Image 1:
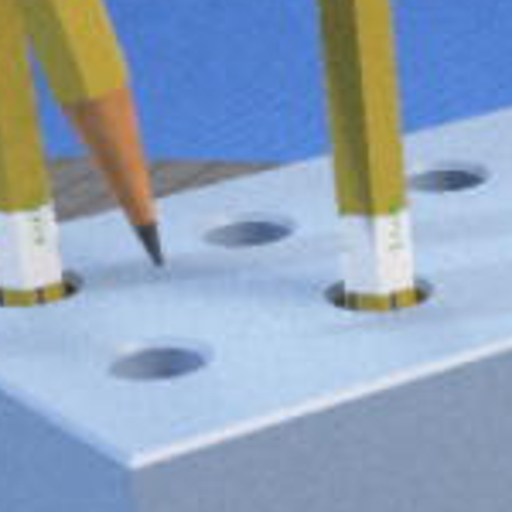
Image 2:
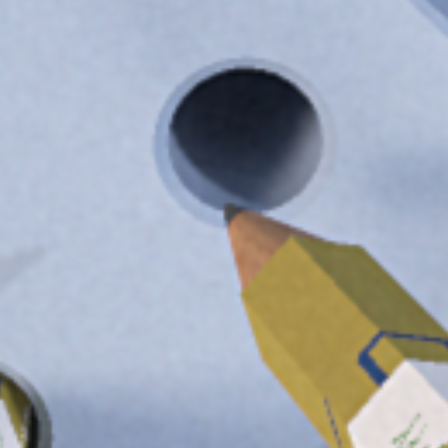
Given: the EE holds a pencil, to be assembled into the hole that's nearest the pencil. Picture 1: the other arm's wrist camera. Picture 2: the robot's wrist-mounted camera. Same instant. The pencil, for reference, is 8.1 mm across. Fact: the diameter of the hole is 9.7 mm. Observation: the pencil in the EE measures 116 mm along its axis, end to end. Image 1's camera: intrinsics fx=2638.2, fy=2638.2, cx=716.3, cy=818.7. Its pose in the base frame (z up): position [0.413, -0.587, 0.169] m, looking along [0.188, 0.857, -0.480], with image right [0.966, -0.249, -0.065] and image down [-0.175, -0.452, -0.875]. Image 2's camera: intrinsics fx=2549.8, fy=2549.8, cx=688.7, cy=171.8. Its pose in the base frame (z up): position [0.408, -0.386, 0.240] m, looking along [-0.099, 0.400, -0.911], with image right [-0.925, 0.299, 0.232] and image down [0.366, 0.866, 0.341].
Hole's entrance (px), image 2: (246,145)
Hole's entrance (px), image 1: (156,358)
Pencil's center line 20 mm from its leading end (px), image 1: (82,63)
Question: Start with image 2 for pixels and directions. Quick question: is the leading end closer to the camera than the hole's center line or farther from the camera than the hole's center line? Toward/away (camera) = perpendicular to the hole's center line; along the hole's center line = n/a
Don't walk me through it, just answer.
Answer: Farther
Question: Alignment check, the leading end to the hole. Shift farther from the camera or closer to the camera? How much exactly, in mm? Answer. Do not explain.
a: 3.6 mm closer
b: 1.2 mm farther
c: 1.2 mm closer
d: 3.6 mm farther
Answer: c
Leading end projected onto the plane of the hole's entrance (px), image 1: (171,353)
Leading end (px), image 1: (159,264)
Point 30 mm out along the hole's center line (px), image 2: (257,311)
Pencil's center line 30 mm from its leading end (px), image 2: (384,384)
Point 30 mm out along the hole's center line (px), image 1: (114,51)
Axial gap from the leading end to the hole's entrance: 9.1 mm
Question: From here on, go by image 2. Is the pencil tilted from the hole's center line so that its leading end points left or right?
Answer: Left
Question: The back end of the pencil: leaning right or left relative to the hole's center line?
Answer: Right
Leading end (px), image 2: (229,209)
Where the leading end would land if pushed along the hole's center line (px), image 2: (227,164)
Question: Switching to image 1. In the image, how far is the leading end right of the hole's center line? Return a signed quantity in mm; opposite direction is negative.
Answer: 1.5
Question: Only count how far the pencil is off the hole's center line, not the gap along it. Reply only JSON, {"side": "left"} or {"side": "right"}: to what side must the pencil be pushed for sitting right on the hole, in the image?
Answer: {"side": "left"}
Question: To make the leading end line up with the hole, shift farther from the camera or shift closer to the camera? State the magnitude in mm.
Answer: Closer, 0.8 mm
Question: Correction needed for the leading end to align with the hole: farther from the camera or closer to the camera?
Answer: Closer
